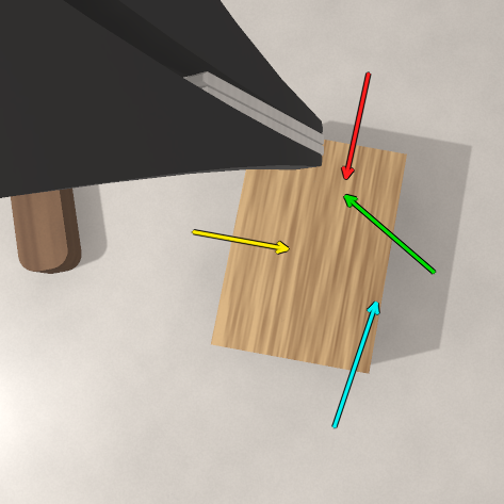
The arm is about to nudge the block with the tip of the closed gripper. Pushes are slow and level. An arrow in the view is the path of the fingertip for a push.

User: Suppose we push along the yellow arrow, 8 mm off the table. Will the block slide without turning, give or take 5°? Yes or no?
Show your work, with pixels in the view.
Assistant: The push goes from [194, 232] to [286, 248].
In the view, it goes mostly right.
The center of mass is at [311, 251].
The push's line passes through the center of mass.
Pushing right, through the center of mass, slides it with almost no turn.
Answer: Yes
